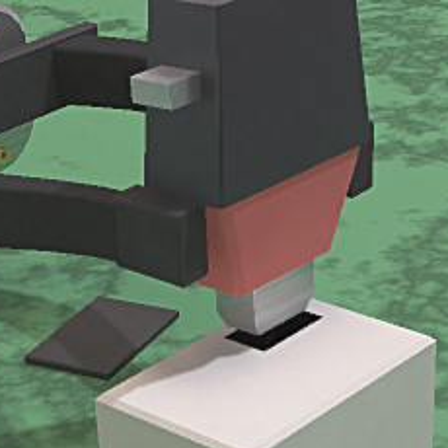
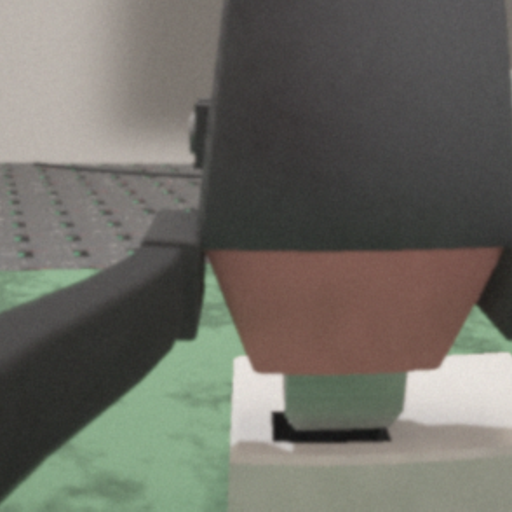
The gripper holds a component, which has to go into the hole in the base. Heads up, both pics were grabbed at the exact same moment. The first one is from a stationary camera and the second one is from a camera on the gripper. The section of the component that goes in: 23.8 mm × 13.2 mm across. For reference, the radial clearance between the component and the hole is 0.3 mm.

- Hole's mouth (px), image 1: [273, 327]
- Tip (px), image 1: [266, 317]
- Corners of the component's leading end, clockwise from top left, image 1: [226, 325], [274, 299], [306, 308], [258, 335]
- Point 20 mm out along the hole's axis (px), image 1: [272, 256]
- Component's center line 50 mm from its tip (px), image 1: [258, 128]
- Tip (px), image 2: [340, 415]
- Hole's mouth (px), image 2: [329, 426]
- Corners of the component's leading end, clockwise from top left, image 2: [291, 402], [381, 400], [390, 426], [294, 429]
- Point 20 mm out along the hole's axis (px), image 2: [337, 342]
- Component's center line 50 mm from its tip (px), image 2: [354, 184]
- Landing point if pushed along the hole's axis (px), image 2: [338, 428]
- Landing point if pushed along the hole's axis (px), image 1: [266, 328]

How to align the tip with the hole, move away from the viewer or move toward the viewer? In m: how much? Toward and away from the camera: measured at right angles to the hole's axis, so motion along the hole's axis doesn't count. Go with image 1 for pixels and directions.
Away, 0.0008 m

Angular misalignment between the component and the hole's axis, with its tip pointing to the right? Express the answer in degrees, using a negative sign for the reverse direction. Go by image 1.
0.8

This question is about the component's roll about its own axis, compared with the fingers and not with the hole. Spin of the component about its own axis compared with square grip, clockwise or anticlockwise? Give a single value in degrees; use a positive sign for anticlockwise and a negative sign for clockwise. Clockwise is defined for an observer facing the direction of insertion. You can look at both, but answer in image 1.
0.0

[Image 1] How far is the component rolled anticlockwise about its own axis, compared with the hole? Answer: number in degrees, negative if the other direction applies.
0.0

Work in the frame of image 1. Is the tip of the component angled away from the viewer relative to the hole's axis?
No

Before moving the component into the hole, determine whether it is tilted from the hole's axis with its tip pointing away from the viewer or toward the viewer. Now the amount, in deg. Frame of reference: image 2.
Away, 2.3°

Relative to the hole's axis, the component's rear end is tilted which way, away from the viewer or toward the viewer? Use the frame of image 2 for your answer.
Toward
